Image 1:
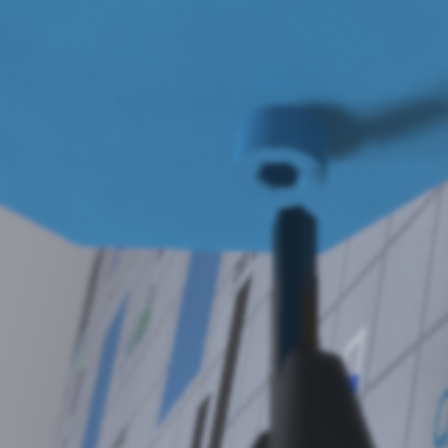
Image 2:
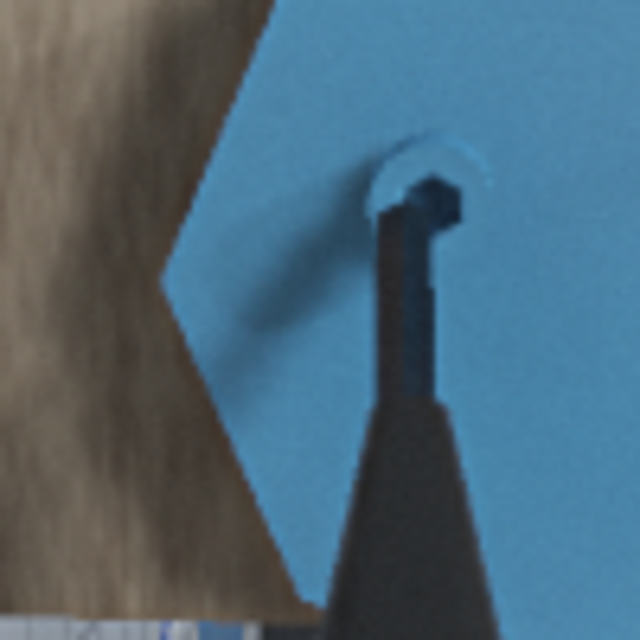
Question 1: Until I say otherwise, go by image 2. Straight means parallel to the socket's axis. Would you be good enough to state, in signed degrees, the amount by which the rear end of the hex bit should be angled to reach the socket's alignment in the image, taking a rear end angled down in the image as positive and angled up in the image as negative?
-22°
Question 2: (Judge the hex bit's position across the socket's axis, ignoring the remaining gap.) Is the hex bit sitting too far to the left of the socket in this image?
Yes
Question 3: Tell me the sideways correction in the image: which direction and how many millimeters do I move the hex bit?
Right, 2.4 mm
